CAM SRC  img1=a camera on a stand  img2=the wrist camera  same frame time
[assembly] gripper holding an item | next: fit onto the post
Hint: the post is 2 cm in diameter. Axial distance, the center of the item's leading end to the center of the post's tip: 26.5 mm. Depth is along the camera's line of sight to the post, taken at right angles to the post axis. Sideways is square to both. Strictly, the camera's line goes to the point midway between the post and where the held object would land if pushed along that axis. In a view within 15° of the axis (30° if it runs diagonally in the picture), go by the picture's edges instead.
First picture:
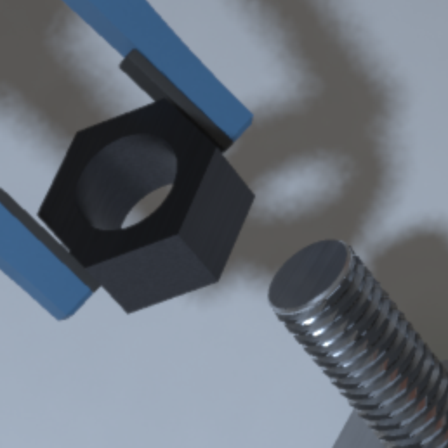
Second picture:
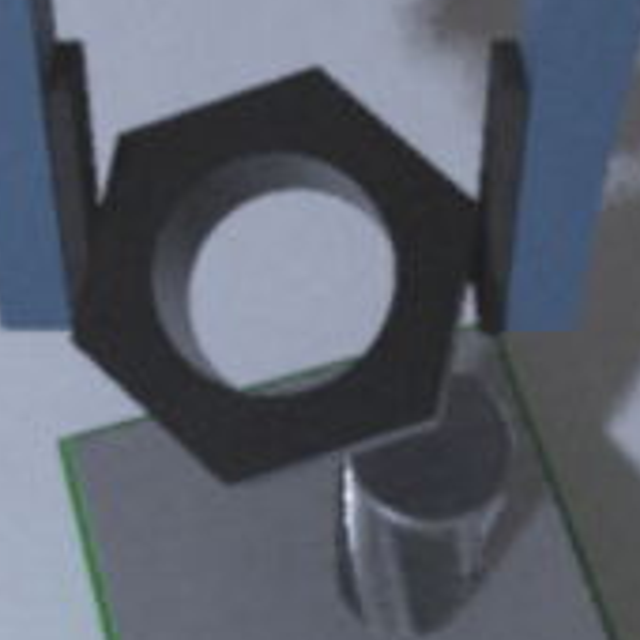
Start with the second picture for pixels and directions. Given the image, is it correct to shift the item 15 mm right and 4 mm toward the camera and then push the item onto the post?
No. Tilt the item's rear end 4 degrees right and 19 degrees away from the camera, pivoting on its leading end. Then make that move, and slide it straight on.
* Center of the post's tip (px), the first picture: [307, 273]
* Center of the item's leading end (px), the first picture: [167, 229]
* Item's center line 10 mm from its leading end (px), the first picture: [142, 201]
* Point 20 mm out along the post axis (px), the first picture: [250, 202]
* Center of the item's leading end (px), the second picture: [295, 296]
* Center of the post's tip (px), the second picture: [429, 442]
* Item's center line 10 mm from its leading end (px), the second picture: [282, 283]
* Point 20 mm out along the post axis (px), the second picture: [442, 371]
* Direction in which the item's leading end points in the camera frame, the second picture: [0.11, 0.12, 0.99]
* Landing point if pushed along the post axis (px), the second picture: [299, 399]
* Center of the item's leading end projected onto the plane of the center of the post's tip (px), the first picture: [245, 323]
